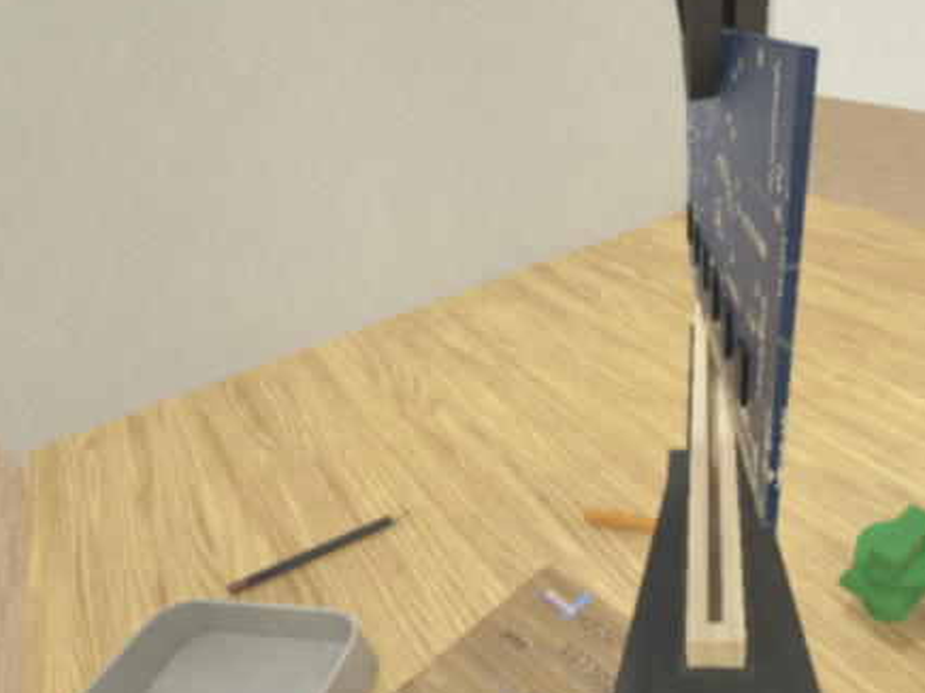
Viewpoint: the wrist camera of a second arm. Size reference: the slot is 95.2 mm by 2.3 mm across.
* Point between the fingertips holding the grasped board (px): (721, 93)

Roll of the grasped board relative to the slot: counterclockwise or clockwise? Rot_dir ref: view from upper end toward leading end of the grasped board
Counterclockwise
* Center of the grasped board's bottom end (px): (718, 359)

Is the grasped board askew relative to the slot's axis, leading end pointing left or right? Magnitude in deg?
1 degree left
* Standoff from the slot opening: 13.6 mm
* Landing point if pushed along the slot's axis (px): (718, 417)
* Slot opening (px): (712, 419)

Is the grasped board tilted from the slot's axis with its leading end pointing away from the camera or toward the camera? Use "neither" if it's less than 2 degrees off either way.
Toward

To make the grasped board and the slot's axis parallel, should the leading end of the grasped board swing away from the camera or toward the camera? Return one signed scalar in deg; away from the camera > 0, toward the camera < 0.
5
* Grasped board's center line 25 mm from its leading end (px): (720, 221)

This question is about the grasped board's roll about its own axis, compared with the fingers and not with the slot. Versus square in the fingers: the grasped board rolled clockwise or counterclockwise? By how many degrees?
0 degrees
